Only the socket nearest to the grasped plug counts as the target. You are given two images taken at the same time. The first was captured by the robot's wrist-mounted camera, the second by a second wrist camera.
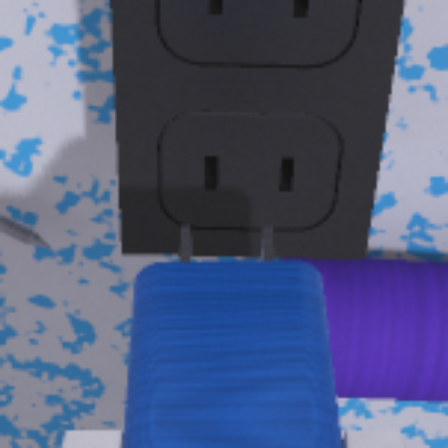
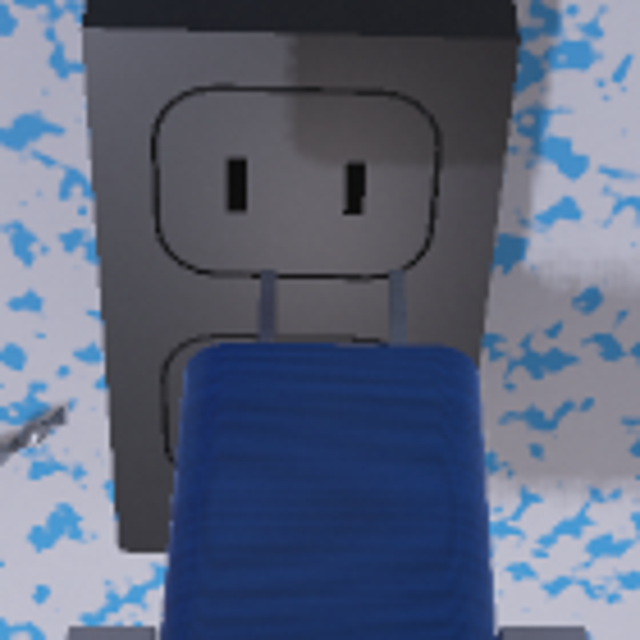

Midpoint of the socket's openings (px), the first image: x=249, y=174
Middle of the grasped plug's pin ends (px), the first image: x=226, y=239
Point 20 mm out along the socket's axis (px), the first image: x=250, y=250
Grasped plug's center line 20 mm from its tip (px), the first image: x=228, y=322
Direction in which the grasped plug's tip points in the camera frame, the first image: [-0.01, -0.68, 0.73]
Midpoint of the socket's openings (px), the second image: x=295, y=187
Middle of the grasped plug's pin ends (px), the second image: x=332, y=291
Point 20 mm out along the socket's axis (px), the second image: x=294, y=305
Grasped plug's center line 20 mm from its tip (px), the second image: x=330, y=434
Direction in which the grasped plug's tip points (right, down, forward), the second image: [0.01, -0.75, 0.66]
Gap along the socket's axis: 17.6 mm
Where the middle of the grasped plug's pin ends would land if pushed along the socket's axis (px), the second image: x=331, y=188
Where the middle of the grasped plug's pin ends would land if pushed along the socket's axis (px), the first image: x=226, y=173
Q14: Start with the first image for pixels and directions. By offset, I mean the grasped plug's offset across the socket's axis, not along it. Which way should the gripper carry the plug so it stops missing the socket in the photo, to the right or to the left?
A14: It should carry it to the right.
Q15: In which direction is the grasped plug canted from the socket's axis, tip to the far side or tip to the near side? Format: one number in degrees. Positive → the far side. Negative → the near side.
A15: +2.8
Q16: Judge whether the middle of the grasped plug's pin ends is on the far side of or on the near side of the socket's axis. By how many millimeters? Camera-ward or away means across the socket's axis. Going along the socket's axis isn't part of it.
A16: Near side, 0.2 mm
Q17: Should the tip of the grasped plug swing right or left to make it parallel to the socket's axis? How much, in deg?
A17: Right, 0.9°
